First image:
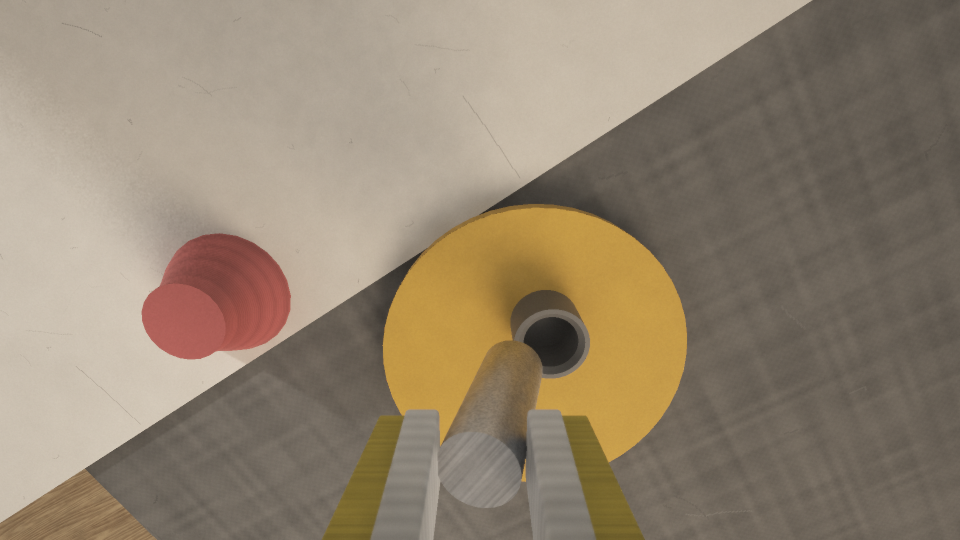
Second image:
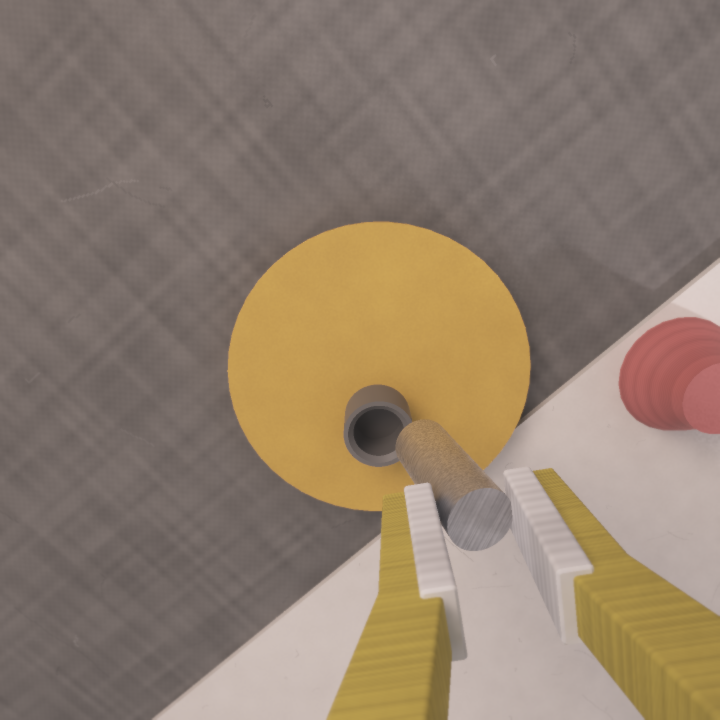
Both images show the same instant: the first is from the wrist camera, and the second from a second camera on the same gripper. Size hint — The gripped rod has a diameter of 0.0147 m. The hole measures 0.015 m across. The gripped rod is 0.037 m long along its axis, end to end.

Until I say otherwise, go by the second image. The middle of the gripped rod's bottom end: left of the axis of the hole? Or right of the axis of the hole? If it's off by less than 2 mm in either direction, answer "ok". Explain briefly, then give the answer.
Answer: Tip at (421, 444), hole at (379, 434)
Gap along the axis ≈ 11.8 mm
Pushed straight in, it lands at (417, 427)
Its miss has a component of 38.9 px right
Scale that way ≈ 3.44 px/mm
Offset = 38.9 / 3.44 = 11.3 mm
So: right
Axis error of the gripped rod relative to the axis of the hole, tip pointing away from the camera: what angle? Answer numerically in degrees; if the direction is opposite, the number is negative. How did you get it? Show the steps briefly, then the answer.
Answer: Tip at (421, 444)
30 mm back along its center line: (466, 501)
If it were straight, that would be at (436, 503)
The difference has a component of 4.7 px away from the camera
At about 4.05 px/mm, that's 4.7 / 4.05 = 1.2 mm
Its tail end leans asin(1.2 / 30) = 2° that way, so its tip points towards the camera
So: -2
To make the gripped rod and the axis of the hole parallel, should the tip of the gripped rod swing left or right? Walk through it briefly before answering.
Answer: Tip at (421, 444)
30 mm back along its center line: (466, 501)
If it were straight, that would be at (436, 503)
The difference has a component of 30.2 px right
At about 4.61 px/mm, that's 30.2 / 4.61 = 6.6 mm
Its tail end leans asin(6.6 / 30) = 13° that way, so its tip points left
So: right
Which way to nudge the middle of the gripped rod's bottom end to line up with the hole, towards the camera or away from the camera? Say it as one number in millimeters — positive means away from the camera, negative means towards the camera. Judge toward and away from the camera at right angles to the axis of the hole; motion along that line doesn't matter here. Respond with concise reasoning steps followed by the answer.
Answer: The second image: tip at (421, 444), hole at (379, 434)
The first image: tip at (512, 368), hole at (551, 344)
Let g be the gap along the axis, d the offset away from the second image's camera, and s the offset to the right in the second image
s ≈ 11.3 mm
In the second image it looks 3.5 mm out along the axis: 0.41 g + 0.91 d - 0.08 s = 3.5
In the first image it looks 2.7 mm out along the axis: 0.47 g - 0.83 d - 0.29 s = 2.7
Solving: g = 11.8 mm, d = -0.5 mm
So: 0.5
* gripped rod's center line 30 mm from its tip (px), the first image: (486, 443)
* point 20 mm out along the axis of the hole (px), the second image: (381, 466)
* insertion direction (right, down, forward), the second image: [0.00, -0.28, 0.96]
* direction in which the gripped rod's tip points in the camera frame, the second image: [-0.22, -0.27, 0.94]
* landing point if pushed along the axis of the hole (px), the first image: (509, 345)
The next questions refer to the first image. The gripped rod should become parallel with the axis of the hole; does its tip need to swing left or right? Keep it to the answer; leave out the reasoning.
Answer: left
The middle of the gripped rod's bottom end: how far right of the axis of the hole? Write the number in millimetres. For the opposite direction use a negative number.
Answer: -11.1
